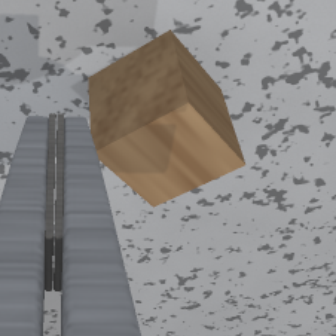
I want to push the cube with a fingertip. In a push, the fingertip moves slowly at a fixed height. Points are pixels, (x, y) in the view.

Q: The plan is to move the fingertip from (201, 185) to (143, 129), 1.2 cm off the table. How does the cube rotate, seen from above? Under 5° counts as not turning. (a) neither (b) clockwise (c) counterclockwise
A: b
